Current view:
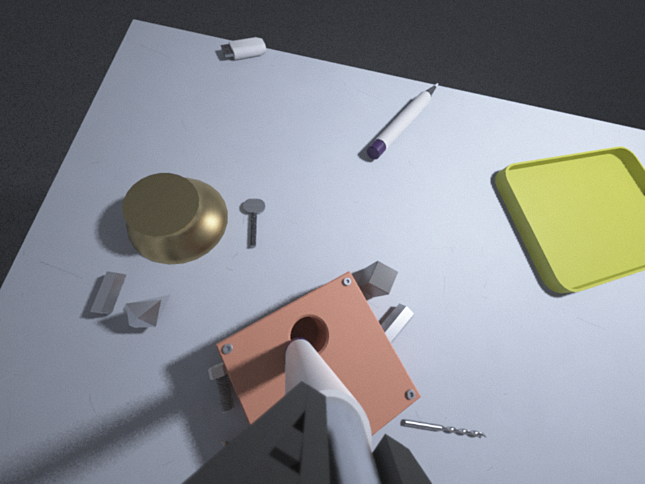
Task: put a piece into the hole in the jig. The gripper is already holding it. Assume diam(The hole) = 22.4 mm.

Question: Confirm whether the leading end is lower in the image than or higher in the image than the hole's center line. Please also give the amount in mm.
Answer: 7.9 mm lower
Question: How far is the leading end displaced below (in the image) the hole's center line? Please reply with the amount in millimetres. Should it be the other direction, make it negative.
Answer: 7.9
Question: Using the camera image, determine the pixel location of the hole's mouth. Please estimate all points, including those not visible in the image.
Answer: (308, 335)
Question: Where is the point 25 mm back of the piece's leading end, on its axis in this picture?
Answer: (300, 358)
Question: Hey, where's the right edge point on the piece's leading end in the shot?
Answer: (309, 350)
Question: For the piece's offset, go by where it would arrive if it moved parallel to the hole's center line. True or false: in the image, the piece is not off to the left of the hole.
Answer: False
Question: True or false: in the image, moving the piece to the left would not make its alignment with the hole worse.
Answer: False
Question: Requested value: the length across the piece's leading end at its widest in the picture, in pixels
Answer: 24
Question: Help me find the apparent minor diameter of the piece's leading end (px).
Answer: 22
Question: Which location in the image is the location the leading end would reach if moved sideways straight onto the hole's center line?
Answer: (309, 336)
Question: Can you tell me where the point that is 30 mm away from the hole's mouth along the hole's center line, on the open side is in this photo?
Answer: (314, 340)
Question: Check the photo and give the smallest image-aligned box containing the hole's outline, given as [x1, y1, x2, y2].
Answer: [290, 316, 326, 355]
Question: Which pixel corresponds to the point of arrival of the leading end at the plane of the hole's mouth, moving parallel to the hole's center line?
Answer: (298, 350)
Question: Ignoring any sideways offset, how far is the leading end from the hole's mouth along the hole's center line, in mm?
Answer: Unclear from nearly end-on: probably 0 to 5 mm. A look from the side would settle it.
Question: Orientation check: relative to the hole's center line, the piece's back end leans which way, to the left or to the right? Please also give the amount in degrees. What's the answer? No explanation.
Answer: 0°
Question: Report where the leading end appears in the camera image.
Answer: (298, 350)
